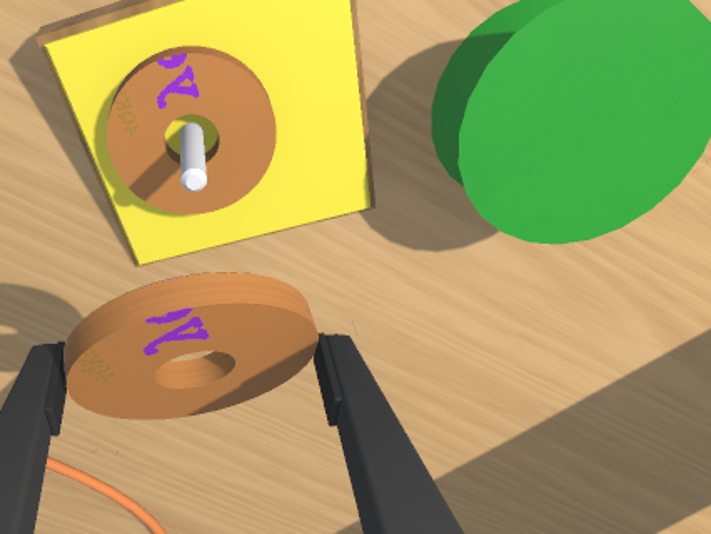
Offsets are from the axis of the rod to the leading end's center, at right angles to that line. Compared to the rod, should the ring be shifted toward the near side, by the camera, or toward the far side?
Toward the near side, 3.7 mm.

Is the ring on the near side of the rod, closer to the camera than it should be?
No

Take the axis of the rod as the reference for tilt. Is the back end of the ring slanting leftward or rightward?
It slants rightward.

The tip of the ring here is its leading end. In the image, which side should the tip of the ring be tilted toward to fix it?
Right

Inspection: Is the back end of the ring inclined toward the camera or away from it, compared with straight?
The back end is inclined 20° away from the camera.

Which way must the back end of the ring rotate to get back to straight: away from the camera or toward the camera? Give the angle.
Toward the camera, 20°

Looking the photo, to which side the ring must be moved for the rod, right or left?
Right

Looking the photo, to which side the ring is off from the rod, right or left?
Left
